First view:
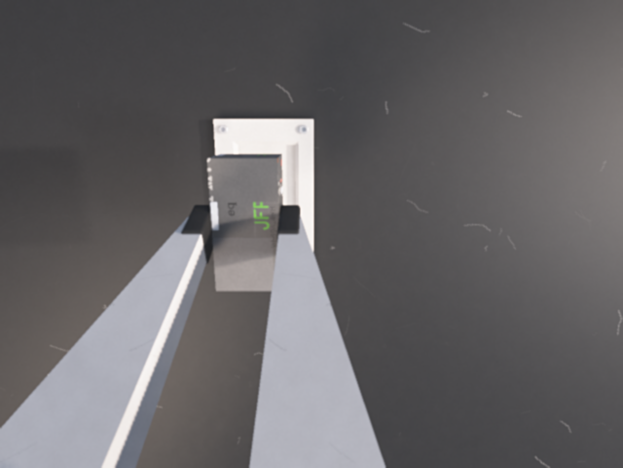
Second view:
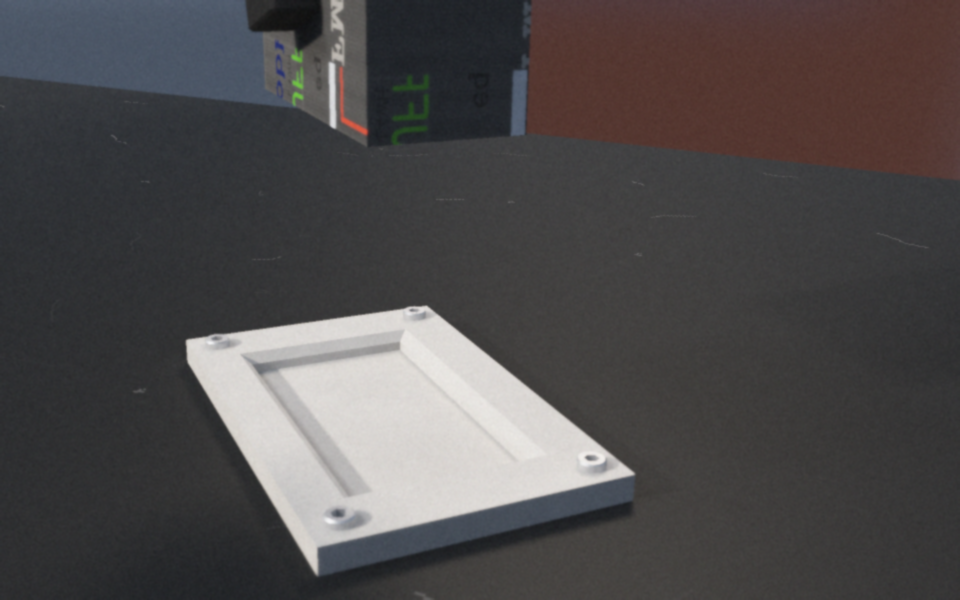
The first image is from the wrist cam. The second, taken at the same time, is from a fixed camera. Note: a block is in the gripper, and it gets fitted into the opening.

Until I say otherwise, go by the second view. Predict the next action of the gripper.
Shift the block 3 mm further from the camera. Then slide it straight in.
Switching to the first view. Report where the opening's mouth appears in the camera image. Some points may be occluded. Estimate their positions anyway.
(267, 197)
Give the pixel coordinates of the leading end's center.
(253, 214)
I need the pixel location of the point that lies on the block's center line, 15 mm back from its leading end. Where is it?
(248, 222)
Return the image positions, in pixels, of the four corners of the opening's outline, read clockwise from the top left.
(236, 144), (295, 144), (296, 246), (241, 246)
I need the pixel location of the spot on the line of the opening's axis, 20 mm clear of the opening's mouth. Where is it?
(263, 204)
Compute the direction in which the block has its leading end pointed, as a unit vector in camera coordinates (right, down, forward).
[0.00, -0.26, 0.97]
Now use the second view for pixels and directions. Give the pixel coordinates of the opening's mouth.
(379, 399)
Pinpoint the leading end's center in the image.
(384, 109)
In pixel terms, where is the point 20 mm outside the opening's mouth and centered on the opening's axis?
(379, 303)
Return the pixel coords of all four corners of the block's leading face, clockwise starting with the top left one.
(265, 88), (396, 82), (526, 135), (367, 147)
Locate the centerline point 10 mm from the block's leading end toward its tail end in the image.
(383, 52)
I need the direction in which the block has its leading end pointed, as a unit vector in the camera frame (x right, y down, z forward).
[-0.02, 0.94, 0.34]
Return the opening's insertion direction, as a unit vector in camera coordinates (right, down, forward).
[-0.03, 0.94, 0.34]
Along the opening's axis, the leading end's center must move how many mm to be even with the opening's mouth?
57 mm
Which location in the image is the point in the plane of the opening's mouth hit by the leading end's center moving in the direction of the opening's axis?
(385, 406)
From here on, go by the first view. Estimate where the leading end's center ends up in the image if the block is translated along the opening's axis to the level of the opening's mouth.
(267, 192)
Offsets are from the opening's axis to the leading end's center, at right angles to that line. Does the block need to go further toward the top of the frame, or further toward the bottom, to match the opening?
Further toward the bottom
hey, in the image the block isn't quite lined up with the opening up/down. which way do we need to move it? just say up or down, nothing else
down
